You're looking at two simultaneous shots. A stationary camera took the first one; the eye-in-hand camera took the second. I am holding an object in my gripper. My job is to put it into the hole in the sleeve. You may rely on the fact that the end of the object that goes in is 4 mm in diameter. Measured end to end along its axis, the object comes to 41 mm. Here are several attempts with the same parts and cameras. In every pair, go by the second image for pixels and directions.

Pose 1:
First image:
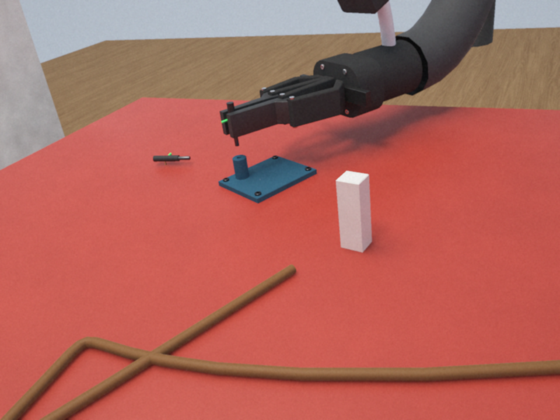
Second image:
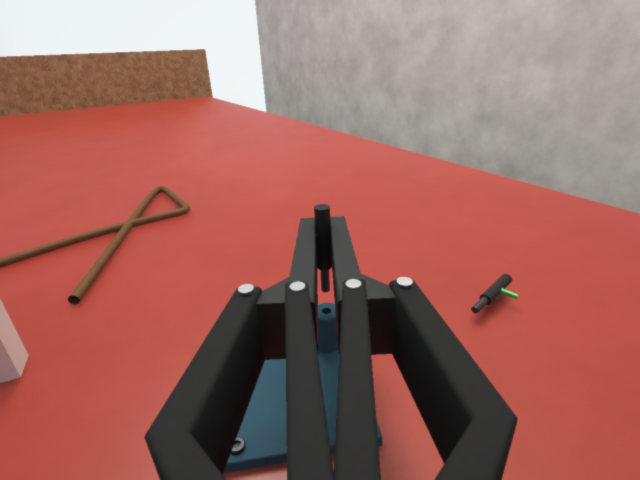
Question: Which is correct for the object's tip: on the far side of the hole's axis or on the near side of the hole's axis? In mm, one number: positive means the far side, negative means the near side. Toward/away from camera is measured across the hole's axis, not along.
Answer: 0.0
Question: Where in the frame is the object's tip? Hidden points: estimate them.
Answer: (325, 290)
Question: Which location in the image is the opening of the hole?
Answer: (326, 310)
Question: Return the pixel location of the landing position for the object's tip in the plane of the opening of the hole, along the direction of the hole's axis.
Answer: (326, 310)

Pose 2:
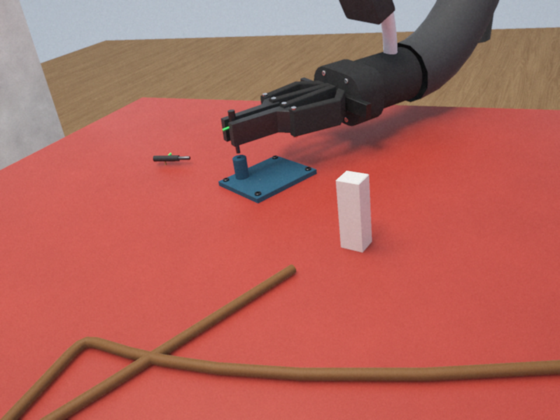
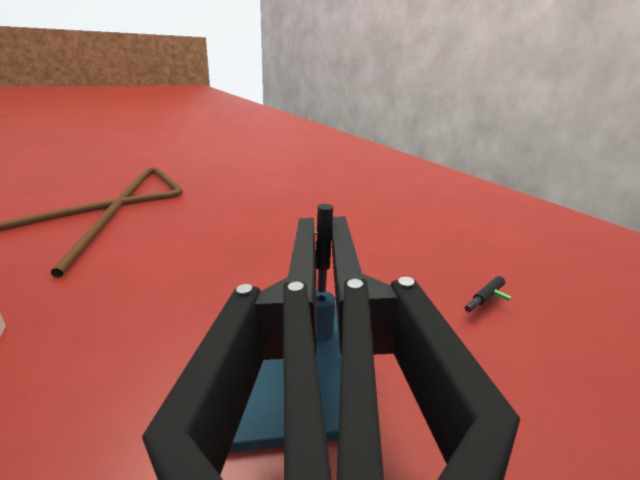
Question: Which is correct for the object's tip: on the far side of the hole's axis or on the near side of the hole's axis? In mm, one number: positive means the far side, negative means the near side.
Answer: 0.0
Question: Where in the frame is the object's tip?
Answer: (321, 290)
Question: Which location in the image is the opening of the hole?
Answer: (321, 298)
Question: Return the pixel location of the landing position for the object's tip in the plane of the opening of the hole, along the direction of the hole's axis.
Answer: (321, 298)

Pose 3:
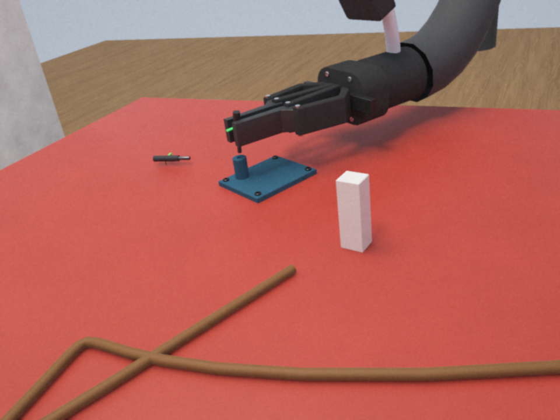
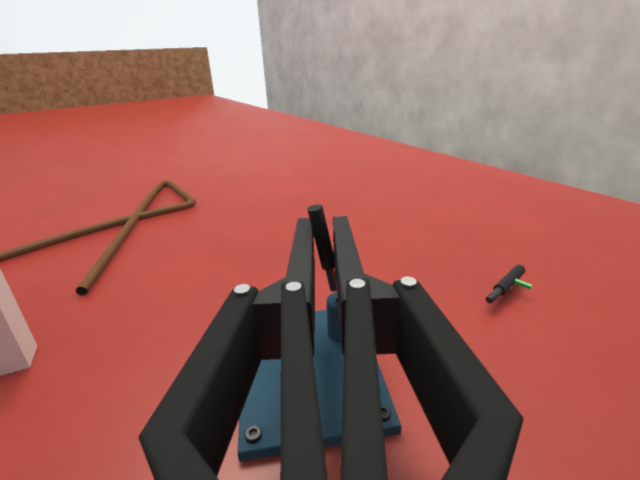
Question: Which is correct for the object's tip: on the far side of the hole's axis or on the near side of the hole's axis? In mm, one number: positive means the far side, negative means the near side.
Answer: -0.1
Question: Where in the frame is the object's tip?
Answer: (334, 289)
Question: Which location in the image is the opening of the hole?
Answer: (340, 299)
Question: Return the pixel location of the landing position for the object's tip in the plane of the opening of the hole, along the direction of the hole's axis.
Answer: (334, 299)

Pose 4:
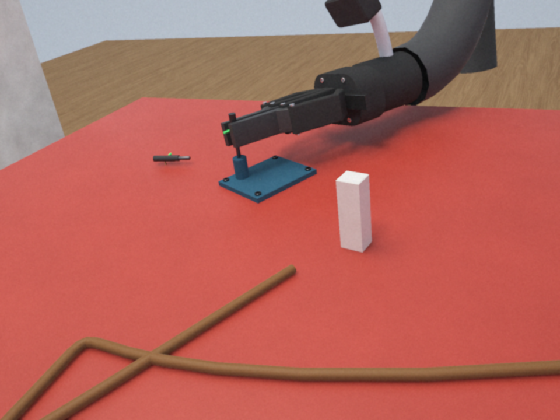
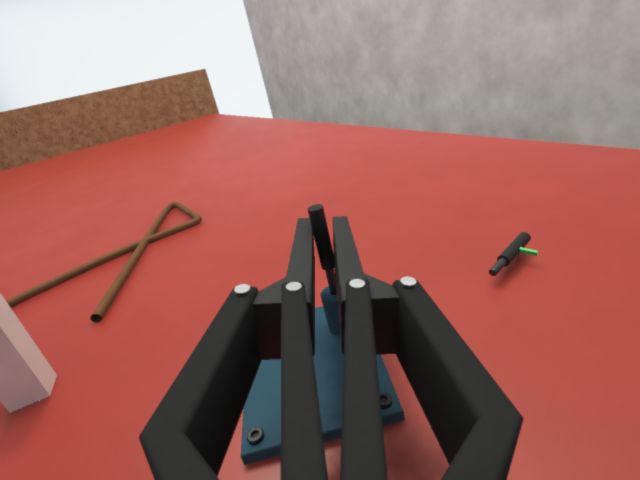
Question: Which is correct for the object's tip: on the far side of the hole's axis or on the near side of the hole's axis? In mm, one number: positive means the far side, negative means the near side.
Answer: 0.0
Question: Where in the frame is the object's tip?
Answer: (334, 289)
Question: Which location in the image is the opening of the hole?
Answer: (334, 291)
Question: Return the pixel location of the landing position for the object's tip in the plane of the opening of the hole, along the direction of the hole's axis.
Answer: (334, 291)

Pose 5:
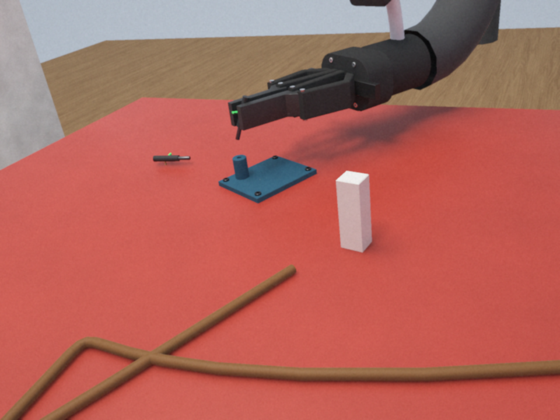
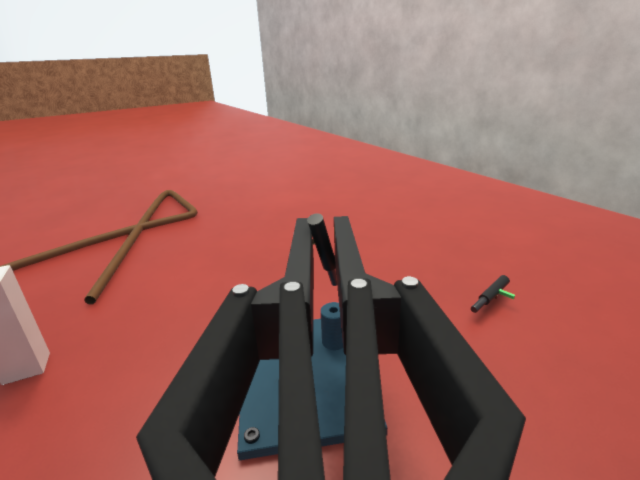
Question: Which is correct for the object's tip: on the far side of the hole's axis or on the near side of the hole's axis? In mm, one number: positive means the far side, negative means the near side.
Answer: -1.9
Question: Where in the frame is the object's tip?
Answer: (335, 282)
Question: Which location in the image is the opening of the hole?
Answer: (333, 309)
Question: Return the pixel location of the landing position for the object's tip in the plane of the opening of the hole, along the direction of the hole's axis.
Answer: (336, 312)

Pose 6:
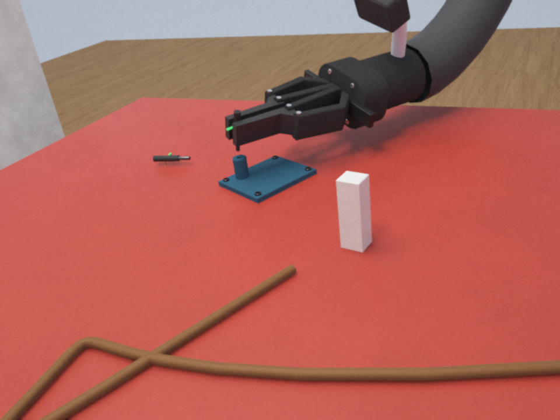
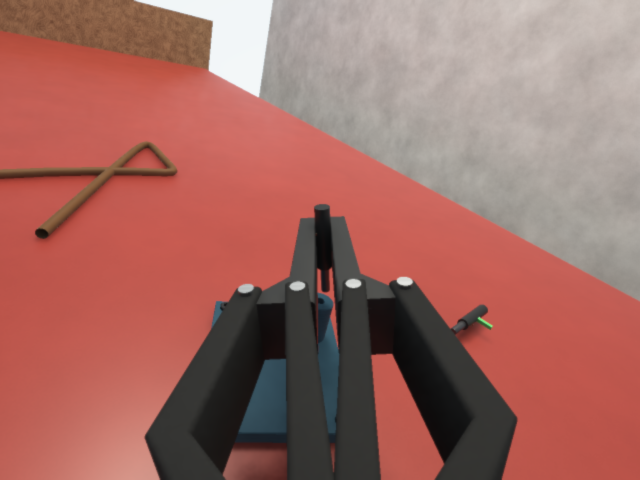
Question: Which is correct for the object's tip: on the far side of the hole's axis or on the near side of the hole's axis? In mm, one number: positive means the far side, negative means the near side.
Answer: -0.3
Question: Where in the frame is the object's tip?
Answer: (325, 290)
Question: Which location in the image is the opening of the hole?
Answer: (319, 300)
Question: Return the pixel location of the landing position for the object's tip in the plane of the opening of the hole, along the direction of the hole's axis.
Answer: (322, 301)
